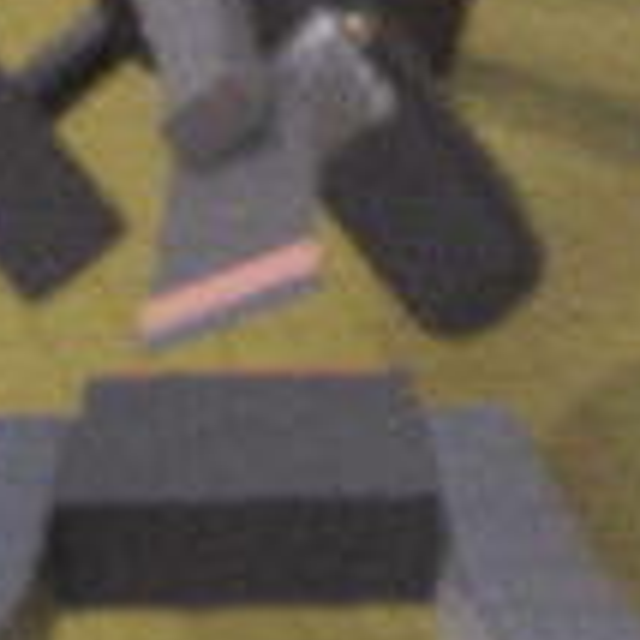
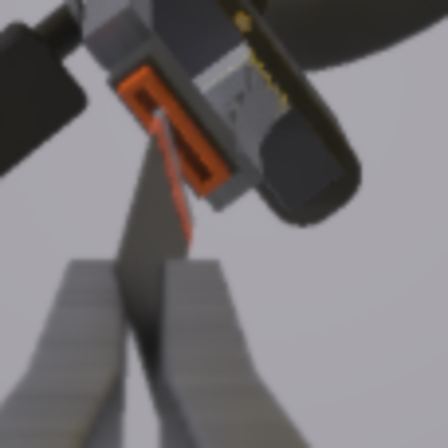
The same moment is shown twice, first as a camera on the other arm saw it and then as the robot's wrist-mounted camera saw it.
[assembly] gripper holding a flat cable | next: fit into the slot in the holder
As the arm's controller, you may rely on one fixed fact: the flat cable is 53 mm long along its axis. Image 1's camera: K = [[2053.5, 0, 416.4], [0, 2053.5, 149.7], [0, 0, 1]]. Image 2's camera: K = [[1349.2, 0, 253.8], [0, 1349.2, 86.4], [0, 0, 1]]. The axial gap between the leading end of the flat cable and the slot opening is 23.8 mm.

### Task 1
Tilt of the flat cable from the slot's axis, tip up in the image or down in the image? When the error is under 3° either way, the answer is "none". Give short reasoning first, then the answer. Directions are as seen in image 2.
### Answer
Tip at (175,165)
50 mm back along its center line: (140,331)
If it were straight, that would be at (181,303)
The difference has a component of 28.0 px down in the image
At about 9.15 px/mm, that's 28.0 / 9.15 = 3.1 mm
Its back end leans asin(3.1 / 50) = 4° that way, so its tip points up in the image
Final answer: Up
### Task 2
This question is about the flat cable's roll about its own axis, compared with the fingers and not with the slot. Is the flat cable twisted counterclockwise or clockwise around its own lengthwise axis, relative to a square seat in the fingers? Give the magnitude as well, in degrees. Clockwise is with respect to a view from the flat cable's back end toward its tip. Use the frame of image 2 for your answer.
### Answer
Counterclockwise, 15°
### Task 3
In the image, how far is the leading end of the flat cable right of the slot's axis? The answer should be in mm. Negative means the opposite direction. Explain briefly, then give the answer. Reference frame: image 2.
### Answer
Tip at (175,165), slot at (174,136)
Gap along the axis ≈ 23.8 mm
Pushed straight in, it lands at (173,122)
Its miss has a component of 0.9 px left
Scale that way ≈ 6.45 px/mm
Offset = 0.9 / 6.45 = 0.1 mm
Final answer: -0.1
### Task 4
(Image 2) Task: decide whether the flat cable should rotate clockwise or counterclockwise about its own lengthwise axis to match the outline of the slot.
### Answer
Counterclockwise
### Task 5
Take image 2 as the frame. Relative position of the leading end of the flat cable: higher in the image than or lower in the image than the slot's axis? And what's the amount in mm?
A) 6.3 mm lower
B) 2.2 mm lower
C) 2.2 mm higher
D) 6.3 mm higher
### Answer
C
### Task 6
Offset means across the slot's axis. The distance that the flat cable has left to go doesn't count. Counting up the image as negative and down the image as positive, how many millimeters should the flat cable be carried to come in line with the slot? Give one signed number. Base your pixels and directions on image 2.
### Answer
+2.2 mm
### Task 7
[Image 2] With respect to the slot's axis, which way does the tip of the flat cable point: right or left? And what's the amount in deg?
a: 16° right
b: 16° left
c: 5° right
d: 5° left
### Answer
c
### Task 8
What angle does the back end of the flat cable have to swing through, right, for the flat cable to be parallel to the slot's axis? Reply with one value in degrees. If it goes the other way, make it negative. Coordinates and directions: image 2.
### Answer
+5
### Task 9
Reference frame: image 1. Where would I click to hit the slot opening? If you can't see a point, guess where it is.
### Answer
(251,399)
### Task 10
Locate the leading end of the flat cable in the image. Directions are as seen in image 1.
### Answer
(232,320)
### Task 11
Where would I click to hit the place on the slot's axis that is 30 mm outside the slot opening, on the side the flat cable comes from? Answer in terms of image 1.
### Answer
(252,287)
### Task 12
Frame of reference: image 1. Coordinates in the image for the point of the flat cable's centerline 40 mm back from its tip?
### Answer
(236,170)
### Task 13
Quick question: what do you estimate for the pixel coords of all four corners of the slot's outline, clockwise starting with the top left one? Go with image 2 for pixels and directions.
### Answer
(133,95), (144,86), (215,176), (203,184)
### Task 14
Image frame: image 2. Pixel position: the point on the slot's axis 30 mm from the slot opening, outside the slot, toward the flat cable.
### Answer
(177,194)
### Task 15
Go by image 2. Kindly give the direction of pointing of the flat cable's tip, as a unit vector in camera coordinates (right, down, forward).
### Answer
[0.02, -0.28, 0.96]
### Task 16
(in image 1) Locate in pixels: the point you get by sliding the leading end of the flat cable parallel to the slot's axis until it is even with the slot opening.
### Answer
(227,413)
